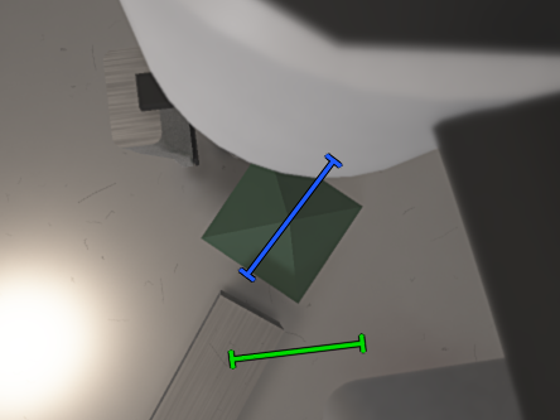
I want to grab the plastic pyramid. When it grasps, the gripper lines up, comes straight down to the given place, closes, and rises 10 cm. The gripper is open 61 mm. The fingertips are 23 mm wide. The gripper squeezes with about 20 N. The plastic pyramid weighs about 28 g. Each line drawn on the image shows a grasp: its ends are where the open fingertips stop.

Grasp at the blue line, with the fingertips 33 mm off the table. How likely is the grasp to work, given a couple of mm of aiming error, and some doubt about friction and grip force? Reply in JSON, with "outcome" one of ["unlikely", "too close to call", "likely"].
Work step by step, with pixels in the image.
Open fingertips: (247, 274) and (333, 160)
Way in: clear.
Between the pads: nothing. They close 6 mm short of it.
Answer: {"outcome": "unlikely"}
